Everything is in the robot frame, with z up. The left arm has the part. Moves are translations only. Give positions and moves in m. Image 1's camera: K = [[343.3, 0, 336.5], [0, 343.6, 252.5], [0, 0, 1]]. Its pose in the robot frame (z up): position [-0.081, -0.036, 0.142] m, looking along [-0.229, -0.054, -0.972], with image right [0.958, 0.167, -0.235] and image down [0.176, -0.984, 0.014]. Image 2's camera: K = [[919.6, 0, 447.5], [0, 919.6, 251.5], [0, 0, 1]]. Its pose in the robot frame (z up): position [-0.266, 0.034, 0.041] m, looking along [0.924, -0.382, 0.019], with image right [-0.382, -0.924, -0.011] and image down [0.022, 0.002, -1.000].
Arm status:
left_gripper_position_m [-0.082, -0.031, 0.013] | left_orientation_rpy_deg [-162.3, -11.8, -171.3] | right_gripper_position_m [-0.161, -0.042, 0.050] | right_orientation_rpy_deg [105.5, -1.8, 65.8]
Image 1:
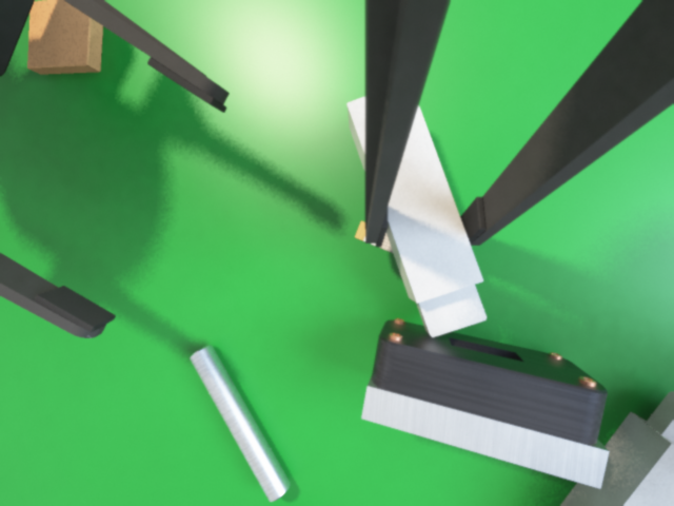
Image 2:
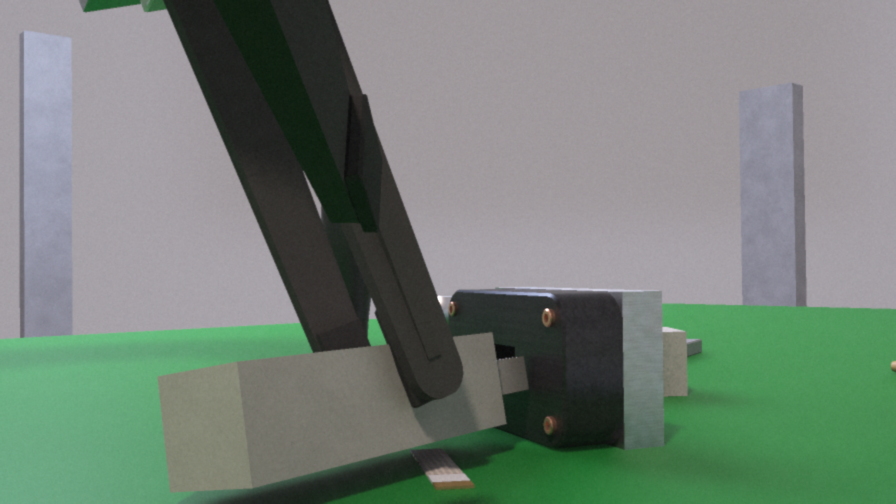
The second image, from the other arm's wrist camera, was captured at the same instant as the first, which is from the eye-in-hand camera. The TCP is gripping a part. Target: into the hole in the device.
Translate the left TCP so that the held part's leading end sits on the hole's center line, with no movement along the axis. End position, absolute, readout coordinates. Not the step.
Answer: [-0.072, -0.031, 0.015]
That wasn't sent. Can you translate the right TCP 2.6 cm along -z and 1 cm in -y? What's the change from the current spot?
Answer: [0.000, -0.010, -0.026]
